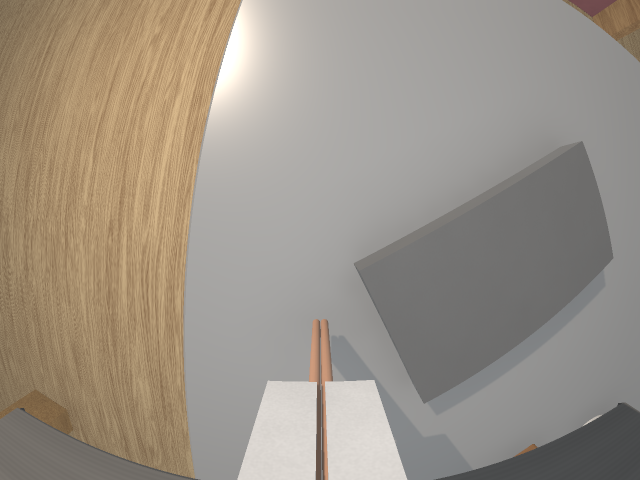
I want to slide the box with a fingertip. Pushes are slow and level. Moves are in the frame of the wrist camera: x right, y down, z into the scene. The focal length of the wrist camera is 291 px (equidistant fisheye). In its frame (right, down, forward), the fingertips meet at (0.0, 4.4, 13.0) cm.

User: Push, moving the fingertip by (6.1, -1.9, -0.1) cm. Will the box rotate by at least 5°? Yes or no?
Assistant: No
